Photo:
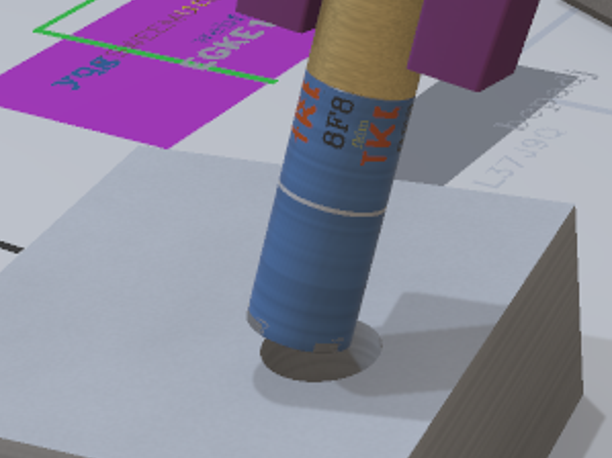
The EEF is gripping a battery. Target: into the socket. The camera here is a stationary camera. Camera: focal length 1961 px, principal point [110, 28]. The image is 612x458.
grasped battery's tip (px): [298, 330]
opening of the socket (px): [320, 347]
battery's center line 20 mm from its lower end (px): [333, 191]
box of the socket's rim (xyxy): [260, 315, 382, 382]
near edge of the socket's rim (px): [324, 381]
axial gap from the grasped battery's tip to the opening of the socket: 6 mm
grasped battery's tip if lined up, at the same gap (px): [317, 310]
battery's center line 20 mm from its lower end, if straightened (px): [284, 197]
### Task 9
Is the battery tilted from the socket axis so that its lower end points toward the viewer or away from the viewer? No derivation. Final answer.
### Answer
toward
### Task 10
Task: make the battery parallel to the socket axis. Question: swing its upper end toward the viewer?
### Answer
yes
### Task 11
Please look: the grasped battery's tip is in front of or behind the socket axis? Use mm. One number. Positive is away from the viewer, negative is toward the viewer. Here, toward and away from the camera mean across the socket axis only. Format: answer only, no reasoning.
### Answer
-5
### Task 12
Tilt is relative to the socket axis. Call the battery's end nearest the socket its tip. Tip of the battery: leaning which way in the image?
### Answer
Left
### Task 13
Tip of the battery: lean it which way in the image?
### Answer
Right
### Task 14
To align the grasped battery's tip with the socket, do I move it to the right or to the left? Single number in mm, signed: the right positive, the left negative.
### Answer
3
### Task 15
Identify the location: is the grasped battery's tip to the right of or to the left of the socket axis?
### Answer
left
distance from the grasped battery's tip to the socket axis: 5 mm
